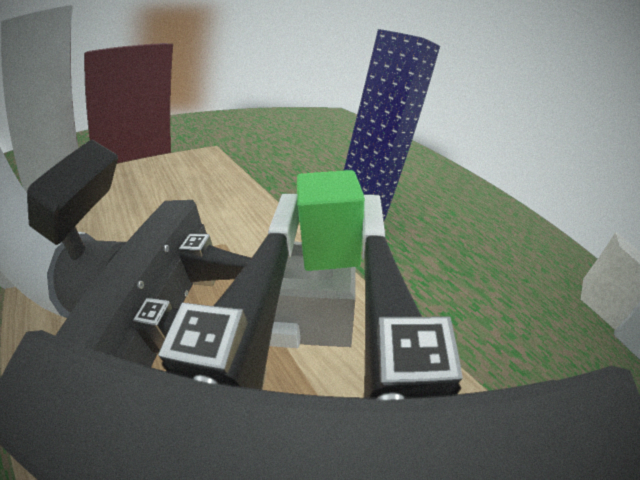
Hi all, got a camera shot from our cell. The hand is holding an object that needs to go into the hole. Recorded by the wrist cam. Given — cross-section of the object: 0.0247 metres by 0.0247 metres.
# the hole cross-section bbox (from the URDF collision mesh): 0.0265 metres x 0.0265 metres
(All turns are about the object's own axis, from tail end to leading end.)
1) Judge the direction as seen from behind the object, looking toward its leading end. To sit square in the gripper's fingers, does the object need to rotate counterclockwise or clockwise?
Clockwise
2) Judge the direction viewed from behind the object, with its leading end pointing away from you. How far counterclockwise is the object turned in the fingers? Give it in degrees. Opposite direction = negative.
+10
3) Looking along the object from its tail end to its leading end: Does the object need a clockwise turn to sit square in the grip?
Yes
